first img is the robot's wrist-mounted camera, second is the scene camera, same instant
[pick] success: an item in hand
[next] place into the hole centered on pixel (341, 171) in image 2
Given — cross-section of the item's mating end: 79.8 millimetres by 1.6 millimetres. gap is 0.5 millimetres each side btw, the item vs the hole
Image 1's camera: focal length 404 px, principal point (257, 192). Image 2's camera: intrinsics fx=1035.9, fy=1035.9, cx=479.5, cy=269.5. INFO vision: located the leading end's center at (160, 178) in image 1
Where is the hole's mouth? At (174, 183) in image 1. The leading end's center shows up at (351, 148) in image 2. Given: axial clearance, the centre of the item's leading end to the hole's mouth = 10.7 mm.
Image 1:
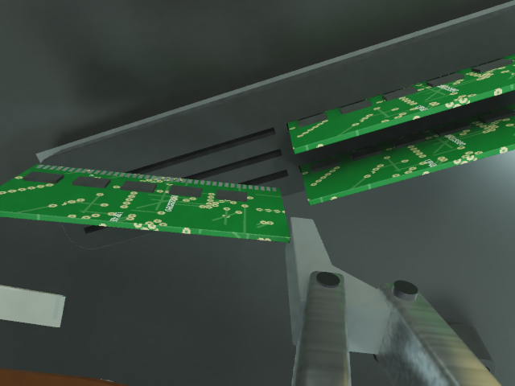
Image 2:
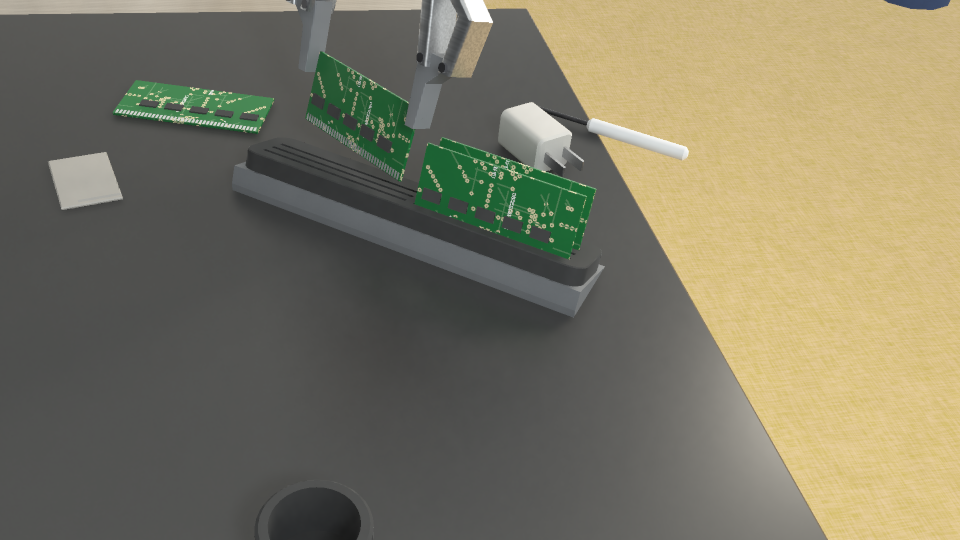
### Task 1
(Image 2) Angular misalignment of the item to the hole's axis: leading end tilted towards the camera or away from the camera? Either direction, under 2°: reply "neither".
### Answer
neither

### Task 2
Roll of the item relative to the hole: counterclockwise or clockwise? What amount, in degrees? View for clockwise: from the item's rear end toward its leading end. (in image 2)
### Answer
clockwise, 24°

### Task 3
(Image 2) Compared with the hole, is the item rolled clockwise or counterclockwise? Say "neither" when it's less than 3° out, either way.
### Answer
clockwise

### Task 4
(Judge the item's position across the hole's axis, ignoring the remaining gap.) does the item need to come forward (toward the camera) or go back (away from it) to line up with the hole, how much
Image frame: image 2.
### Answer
forward, 6 mm

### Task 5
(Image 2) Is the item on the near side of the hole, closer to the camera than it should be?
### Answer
No

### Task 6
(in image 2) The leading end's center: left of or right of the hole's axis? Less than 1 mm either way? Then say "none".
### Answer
right

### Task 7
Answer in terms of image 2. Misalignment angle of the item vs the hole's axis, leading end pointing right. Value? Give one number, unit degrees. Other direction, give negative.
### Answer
-3

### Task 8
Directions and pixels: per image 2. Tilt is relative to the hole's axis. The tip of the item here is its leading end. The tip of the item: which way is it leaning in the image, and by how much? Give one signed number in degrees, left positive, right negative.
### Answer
3°

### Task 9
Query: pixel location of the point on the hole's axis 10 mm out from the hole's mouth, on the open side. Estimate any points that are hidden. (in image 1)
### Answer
(168, 194)

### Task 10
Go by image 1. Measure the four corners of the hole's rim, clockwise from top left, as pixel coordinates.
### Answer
(75, 209), (277, 149), (279, 156), (78, 215)

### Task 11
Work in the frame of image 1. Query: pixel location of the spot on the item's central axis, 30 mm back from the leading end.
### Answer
(138, 215)

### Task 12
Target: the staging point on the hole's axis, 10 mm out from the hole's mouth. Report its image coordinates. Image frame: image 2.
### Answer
(344, 152)

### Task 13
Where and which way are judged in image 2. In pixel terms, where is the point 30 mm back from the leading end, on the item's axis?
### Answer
(364, 91)

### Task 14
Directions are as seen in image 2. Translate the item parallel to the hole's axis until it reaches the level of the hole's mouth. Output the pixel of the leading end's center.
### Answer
(347, 168)

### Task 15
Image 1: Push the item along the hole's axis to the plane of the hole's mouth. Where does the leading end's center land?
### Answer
(167, 168)

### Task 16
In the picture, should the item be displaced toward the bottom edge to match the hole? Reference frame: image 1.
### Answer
Yes

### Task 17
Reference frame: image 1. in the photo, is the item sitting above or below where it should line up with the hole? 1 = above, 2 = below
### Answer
1
